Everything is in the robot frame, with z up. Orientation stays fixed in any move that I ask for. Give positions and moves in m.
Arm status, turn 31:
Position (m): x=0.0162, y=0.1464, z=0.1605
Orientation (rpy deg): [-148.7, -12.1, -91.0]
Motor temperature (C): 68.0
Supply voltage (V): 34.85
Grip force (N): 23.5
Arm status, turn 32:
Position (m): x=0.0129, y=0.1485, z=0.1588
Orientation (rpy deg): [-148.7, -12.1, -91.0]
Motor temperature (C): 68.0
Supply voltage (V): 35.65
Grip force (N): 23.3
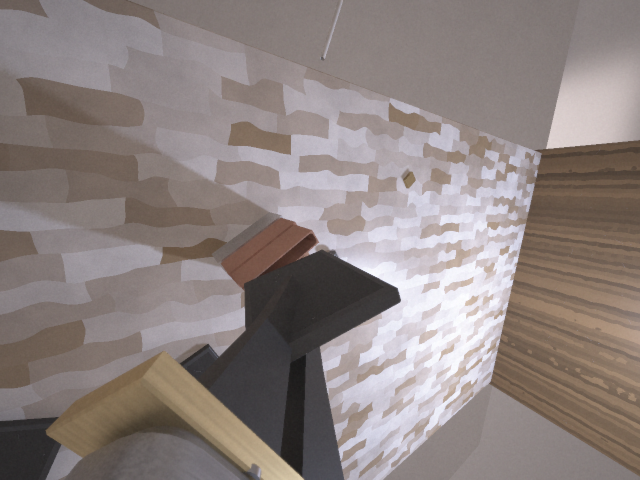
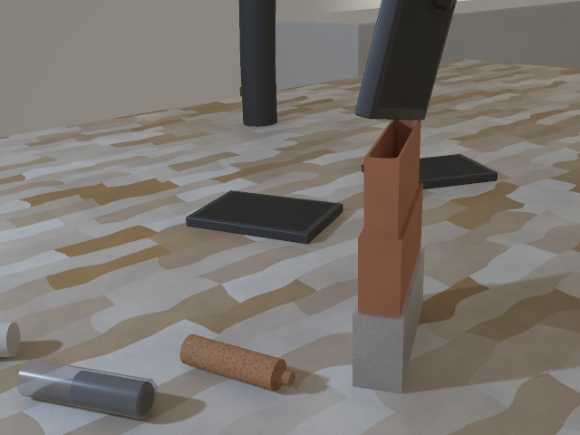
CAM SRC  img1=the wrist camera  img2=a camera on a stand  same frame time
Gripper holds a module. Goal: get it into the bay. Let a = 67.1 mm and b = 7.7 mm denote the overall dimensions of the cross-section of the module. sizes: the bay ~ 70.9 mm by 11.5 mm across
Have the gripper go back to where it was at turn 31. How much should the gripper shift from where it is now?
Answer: x=0.0033, y=-0.0021, z=0.0017
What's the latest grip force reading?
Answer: 23.3 N
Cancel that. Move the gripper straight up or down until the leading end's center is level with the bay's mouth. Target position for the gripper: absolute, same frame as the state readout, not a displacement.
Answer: x=0.0129, y=0.1485, z=0.1511
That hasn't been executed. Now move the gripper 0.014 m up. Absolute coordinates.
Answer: x=0.0129, y=0.1485, z=0.1728
